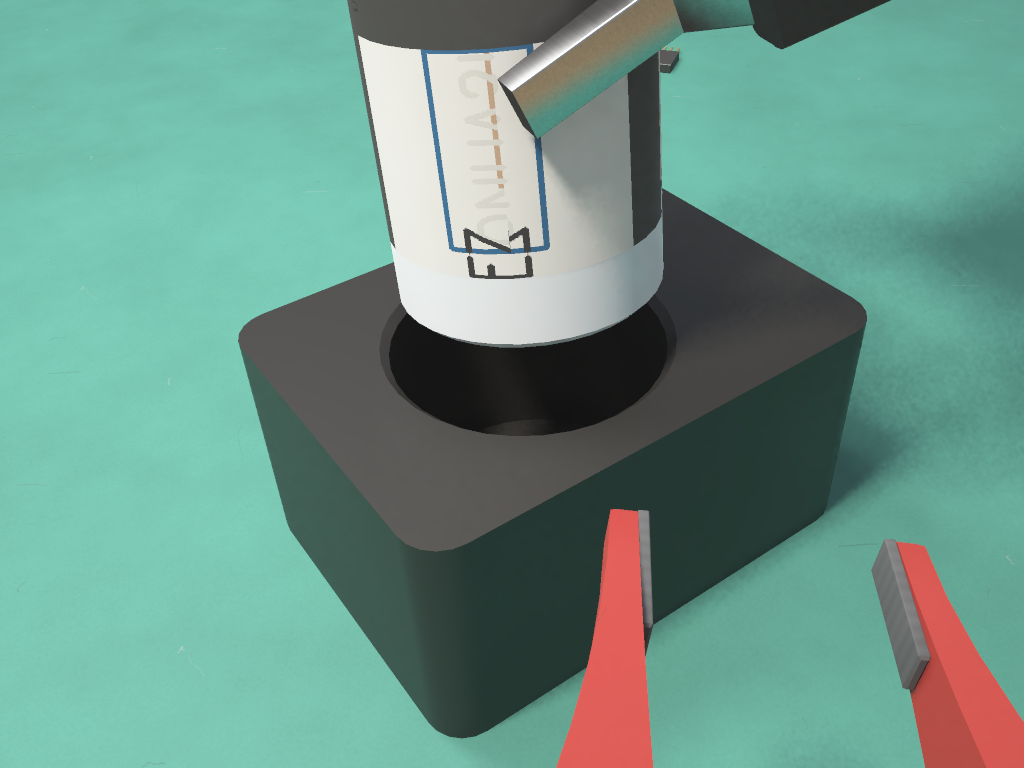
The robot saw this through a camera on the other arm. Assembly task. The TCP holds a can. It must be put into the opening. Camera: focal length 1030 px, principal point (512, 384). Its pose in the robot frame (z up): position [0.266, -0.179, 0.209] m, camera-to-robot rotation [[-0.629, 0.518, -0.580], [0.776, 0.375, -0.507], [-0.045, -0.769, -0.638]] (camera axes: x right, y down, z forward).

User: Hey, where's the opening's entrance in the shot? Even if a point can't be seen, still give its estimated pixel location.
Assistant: (527, 335)
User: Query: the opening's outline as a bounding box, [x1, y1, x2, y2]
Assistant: [389, 259, 667, 429]
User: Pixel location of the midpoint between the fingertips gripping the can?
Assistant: (431, 33)
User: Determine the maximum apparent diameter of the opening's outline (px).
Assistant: 279
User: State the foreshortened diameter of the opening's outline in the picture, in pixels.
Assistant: 168
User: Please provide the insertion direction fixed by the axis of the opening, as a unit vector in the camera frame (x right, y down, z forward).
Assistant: [0.04, 0.77, 0.64]
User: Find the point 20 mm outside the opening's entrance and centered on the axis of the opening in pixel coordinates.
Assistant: (524, 263)
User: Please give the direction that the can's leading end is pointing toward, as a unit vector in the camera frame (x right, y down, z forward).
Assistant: [0.10, 0.83, 0.55]
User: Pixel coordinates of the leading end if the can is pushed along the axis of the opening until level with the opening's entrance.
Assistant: (532, 328)
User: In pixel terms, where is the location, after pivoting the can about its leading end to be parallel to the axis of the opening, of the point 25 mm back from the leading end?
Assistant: (527, 184)
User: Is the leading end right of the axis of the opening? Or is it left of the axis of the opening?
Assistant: Right
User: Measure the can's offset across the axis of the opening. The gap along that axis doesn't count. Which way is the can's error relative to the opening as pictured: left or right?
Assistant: Right
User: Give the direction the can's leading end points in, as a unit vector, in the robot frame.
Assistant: [0.05, 0.11, -0.99]
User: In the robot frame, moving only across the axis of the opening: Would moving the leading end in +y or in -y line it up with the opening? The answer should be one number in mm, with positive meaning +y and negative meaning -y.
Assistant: 1
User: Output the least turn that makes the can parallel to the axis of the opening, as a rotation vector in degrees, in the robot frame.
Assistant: [-6, 3, 0]
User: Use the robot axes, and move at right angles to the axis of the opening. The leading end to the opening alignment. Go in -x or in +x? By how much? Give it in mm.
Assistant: 3 mm +x
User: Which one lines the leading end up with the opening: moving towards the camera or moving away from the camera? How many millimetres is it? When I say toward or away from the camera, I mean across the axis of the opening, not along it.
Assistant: 3 mm towards
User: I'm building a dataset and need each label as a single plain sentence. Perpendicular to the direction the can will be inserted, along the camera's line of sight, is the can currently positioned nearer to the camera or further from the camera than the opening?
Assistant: It is positioned further from the camera.
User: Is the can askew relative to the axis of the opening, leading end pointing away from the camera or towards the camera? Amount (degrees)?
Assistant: 6° towards
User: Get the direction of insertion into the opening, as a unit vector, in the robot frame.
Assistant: [0.00, 0.00, -1.00]
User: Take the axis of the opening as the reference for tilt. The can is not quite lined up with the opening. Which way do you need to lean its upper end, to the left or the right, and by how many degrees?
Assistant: To the right, 3°
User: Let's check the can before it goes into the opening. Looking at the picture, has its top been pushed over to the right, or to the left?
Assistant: Left
